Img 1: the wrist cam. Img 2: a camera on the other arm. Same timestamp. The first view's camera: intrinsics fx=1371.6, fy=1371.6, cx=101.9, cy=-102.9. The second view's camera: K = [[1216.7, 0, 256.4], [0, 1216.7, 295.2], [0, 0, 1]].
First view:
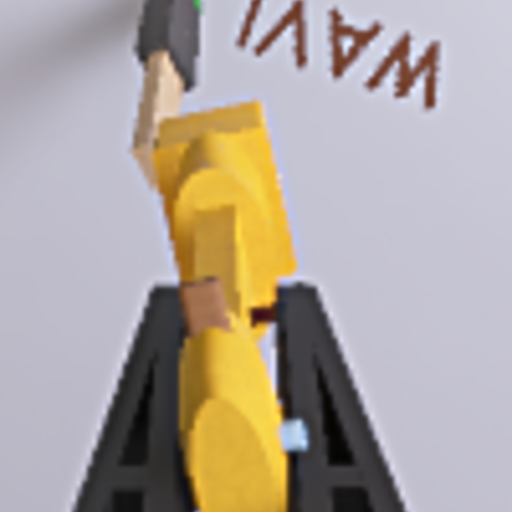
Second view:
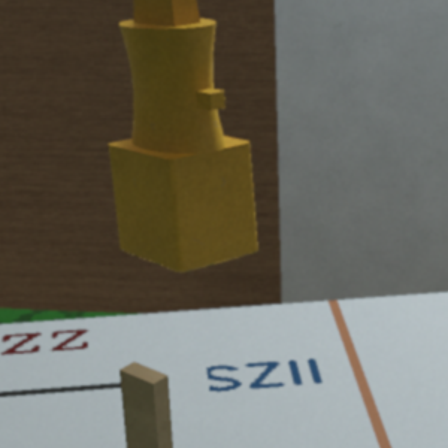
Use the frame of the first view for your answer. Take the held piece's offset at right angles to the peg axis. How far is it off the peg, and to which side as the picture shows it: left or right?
10 mm to the right
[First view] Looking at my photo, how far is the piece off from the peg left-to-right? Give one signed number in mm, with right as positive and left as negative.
+10 mm
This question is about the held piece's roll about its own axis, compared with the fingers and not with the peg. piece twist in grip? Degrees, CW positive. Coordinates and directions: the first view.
-10°
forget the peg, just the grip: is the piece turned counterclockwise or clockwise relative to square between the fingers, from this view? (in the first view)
counterclockwise
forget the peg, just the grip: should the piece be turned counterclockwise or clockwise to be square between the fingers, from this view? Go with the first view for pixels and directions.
clockwise
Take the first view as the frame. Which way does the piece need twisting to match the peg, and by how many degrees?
Counterclockwise, 14°
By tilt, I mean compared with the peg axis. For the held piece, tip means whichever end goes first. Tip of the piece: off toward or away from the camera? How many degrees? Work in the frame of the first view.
Away, 8°
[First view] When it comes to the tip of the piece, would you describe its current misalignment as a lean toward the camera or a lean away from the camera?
Away
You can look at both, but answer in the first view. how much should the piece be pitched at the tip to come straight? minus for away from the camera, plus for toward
+8°
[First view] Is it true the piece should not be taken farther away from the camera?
No
